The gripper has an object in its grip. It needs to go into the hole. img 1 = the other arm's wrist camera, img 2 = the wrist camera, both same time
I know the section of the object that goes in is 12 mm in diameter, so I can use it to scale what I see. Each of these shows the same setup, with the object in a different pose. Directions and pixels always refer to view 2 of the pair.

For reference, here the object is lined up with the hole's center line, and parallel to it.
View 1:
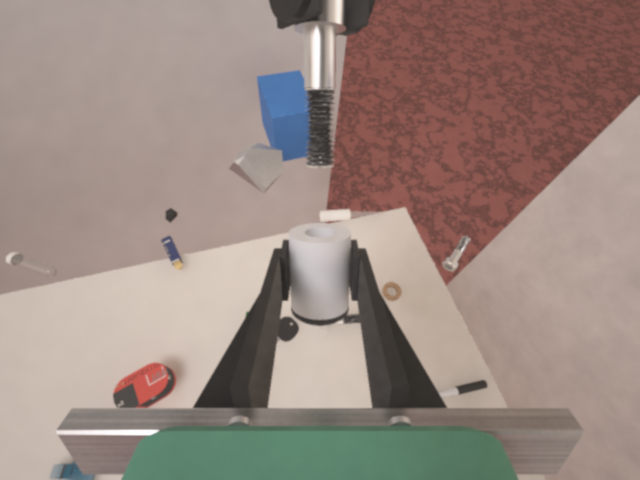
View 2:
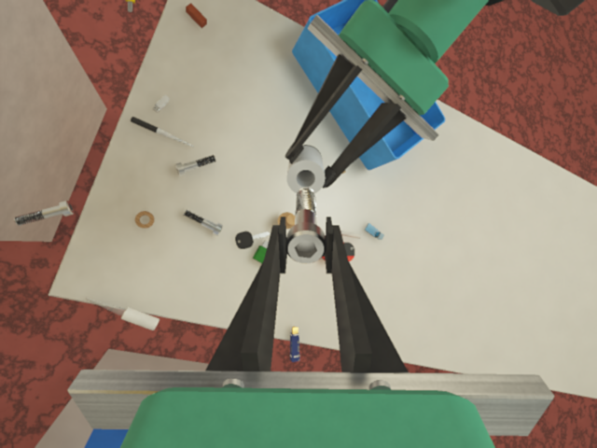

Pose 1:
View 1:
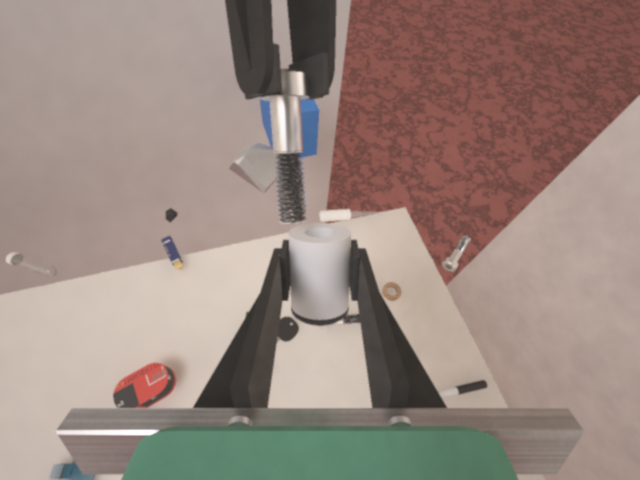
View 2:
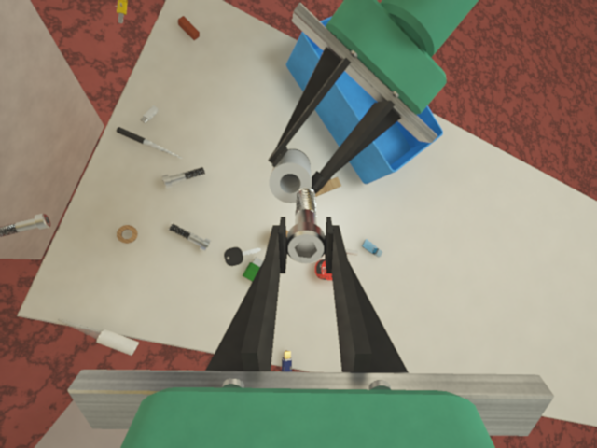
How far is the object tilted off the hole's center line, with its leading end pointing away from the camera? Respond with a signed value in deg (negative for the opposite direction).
-4
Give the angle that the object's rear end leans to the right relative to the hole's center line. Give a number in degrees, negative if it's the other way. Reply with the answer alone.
0
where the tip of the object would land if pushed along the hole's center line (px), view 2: (305, 192)
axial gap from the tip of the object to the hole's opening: 5 mm

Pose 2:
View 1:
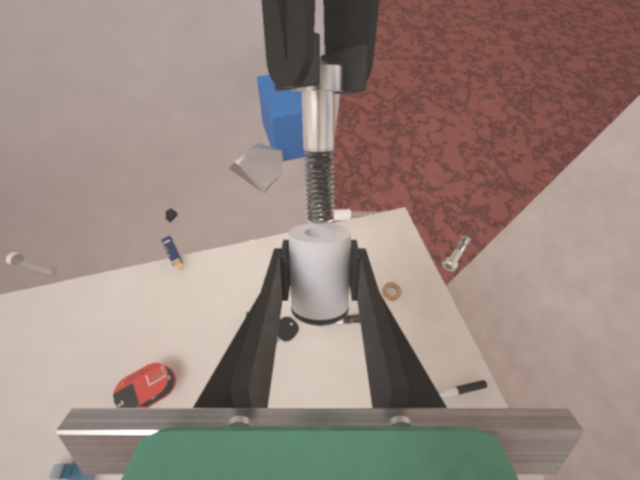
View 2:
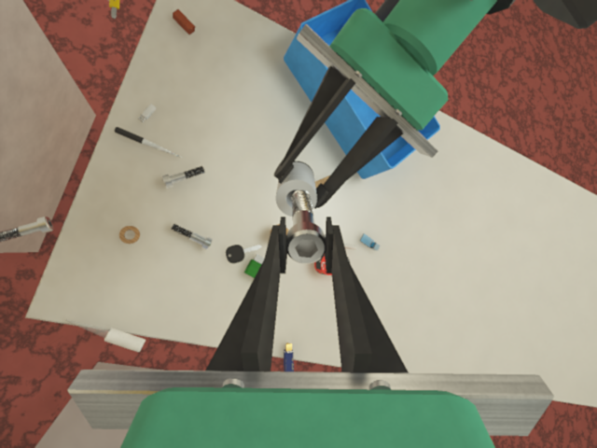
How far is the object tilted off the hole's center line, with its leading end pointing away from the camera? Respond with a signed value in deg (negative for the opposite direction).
1
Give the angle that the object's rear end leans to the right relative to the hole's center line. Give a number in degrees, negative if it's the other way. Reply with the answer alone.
2
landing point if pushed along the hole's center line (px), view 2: (301, 193)
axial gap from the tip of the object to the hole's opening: 7 mm

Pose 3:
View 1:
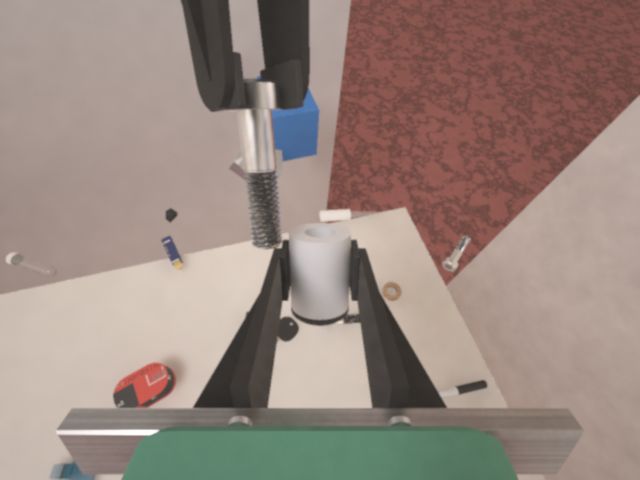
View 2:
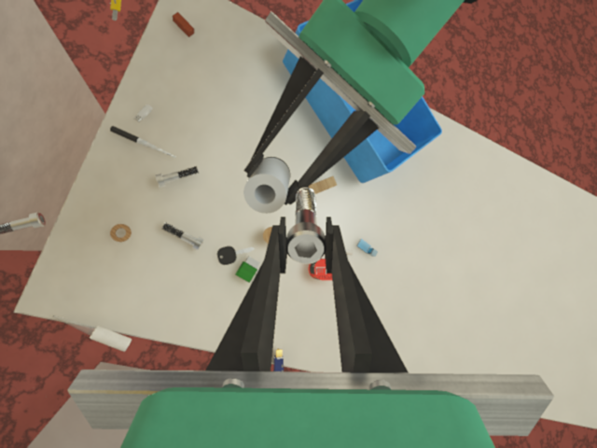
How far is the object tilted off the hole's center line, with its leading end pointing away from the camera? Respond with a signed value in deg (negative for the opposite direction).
-2
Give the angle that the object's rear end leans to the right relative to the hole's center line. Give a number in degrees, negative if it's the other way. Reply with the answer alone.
2
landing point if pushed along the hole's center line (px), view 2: (305, 195)
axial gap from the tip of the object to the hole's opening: 0 mm

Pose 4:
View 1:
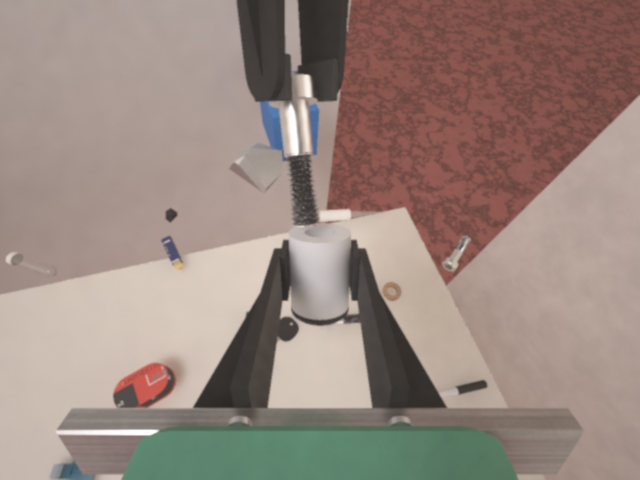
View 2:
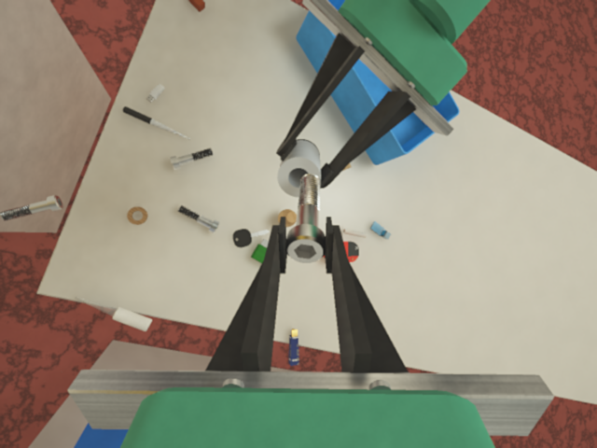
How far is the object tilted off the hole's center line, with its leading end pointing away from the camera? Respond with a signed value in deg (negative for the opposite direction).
-10
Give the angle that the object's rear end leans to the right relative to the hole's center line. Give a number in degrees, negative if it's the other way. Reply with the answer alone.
-1
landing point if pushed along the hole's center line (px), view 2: (310, 178)
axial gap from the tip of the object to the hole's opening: 5 mm

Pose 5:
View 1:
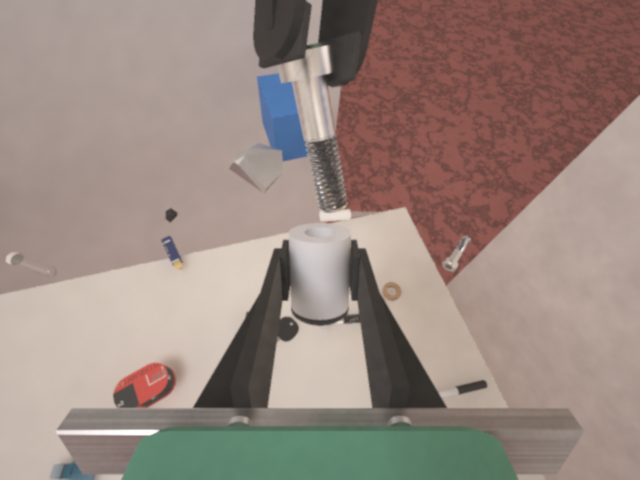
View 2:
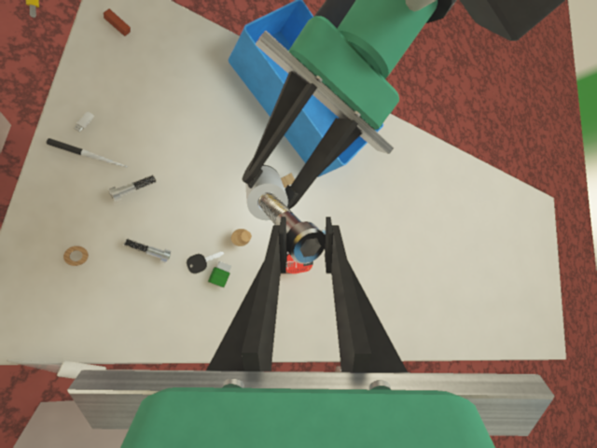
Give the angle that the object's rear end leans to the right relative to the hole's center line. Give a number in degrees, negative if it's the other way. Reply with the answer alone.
15
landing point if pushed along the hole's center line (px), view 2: (265, 192)
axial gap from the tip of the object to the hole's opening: 13 mm
